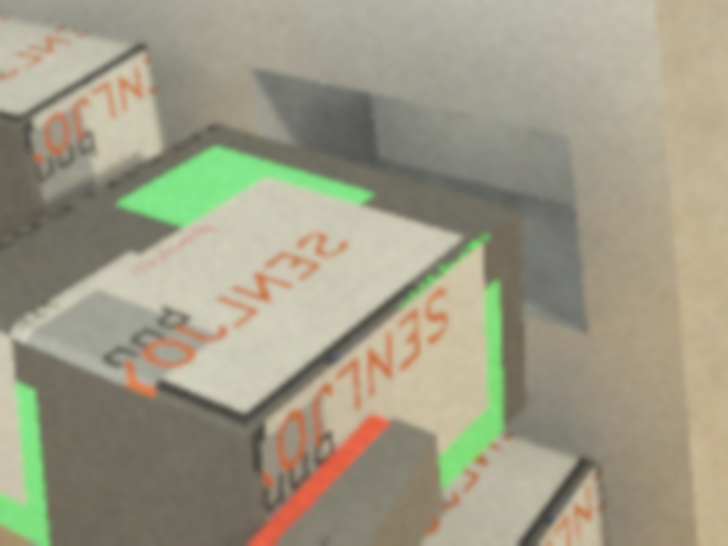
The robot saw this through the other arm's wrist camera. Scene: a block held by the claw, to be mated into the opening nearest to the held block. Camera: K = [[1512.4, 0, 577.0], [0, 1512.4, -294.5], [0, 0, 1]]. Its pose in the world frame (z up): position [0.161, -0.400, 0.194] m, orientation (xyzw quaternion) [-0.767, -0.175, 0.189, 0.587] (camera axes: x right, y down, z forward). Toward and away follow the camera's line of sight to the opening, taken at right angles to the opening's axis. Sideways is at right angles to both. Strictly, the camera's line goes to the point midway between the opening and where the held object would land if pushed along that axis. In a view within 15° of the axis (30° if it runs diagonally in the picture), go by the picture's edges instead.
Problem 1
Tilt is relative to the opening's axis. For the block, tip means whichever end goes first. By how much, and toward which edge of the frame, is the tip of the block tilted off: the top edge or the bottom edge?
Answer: 4° toward the bottom edge
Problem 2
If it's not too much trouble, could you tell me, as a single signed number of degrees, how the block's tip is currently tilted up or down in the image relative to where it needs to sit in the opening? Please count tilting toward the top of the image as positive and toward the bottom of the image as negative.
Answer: -4°
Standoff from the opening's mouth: 7.8 mm
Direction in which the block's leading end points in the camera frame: [0.51, -0.16, 0.85]
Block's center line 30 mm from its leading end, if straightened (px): (164, 437)
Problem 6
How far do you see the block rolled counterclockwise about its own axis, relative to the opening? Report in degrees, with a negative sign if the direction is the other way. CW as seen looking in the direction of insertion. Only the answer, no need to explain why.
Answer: -1
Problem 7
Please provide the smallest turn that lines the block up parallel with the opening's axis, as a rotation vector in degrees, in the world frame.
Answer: [5, 0, 1]
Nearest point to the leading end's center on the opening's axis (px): (368, 232)
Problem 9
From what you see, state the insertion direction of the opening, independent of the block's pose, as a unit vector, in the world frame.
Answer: [0.00, 1.00, 0.00]
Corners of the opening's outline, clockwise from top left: (249, 66), (569, 136), (588, 334), (275, 243)
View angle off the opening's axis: 48°
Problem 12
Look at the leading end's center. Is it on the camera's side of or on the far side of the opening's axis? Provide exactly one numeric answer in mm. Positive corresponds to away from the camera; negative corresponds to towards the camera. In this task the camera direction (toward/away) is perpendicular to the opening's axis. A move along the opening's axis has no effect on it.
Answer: 2.3
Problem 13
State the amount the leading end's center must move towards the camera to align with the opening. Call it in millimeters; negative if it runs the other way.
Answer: 2.3
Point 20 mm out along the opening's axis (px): (293, 299)
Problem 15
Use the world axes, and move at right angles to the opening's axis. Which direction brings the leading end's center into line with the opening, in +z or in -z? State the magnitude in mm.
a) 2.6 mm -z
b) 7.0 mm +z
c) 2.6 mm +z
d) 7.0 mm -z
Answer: c
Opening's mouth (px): (410, 194)
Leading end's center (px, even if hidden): (366, 253)
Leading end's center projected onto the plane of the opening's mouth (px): (409, 214)
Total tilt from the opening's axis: 5°
